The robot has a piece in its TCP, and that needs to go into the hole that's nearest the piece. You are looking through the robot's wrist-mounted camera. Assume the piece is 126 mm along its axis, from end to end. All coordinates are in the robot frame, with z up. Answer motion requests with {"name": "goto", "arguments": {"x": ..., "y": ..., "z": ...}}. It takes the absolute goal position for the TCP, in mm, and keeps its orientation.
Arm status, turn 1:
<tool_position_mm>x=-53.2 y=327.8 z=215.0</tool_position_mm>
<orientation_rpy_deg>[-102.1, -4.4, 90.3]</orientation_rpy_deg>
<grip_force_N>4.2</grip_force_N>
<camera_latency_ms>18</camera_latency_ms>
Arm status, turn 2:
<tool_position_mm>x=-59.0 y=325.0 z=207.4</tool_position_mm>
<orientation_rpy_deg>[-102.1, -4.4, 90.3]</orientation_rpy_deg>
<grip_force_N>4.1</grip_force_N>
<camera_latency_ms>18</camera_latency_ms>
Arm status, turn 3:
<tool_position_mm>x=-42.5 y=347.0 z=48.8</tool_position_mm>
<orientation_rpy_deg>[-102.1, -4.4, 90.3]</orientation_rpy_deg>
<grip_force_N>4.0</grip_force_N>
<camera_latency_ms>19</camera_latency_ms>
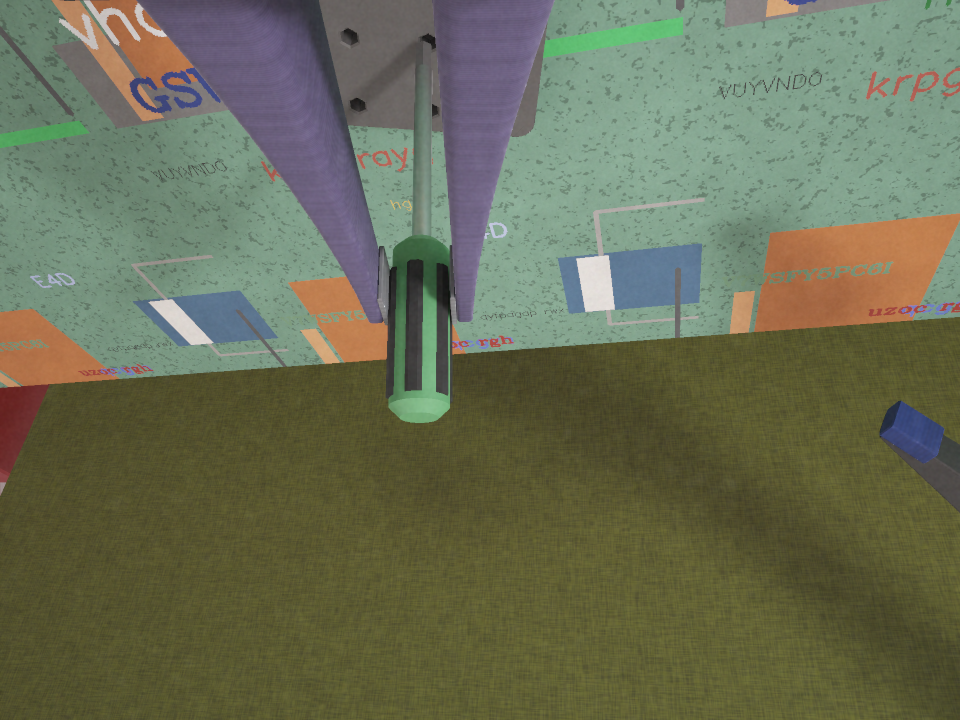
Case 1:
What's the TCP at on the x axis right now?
-42.5 mm
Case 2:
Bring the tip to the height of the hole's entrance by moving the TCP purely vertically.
{"name": "goto", "arguments": {"x": -42.5, "y": 347.0, "z": 46.8}}
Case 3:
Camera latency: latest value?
19 ms
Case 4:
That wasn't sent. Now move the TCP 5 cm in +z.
{"name": "goto", "arguments": {"x": -42.5, "y": 347.0, "z": 98.8}}
